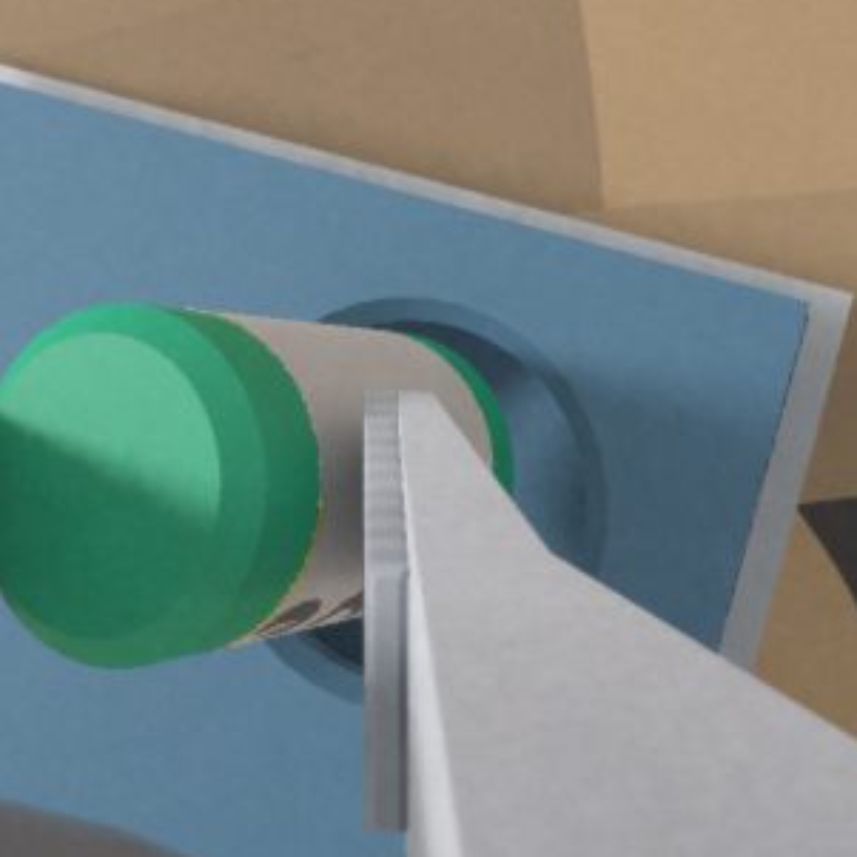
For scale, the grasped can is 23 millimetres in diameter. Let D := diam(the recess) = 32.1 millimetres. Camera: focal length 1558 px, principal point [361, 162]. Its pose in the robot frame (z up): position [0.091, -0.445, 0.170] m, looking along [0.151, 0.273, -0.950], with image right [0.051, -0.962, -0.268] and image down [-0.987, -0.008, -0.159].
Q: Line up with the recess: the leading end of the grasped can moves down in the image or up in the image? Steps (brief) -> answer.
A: Leading end at [401, 465], recess at [403, 500]
Gap along the axis ≈ 2.1 mm
Pushed straight in, it lands at [406, 465]
Its miss has a component of 35.3 px up in the image
Scale that way ≈ 11.48 px/mm
Offset = 35.3 / 11.48 = 3.1 mm
Answer: Down
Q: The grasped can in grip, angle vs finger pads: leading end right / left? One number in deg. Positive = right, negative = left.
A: 28
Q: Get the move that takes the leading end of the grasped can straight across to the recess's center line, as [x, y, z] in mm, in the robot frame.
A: [-3.1, 0.2, 0.0]
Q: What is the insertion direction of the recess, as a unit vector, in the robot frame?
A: [0.00, 0.00, -1.00]
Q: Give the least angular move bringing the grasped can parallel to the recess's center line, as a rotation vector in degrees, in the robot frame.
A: [12, 1, 0]
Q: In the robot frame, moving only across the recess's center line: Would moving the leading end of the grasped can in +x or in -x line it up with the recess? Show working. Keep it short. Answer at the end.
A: Move right ≈ -0.3 mm, along [0.05, -1.00, 0.00]
Move down in the image ≈ 3.1 mm, along [-1.00, -0.05, 0.00]
x: -0.3 × 0.05 + 3.1 × -1.0 = -3.1 mm
Answer: -x
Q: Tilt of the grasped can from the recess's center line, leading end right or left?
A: Right
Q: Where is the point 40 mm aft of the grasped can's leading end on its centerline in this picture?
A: [130, 481]
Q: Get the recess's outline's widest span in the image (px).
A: 370 px
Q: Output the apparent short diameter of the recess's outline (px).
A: 348 px
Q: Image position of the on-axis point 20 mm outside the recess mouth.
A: [339, 512]
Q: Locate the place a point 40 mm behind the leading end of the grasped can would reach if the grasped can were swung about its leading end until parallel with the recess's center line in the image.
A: [246, 482]
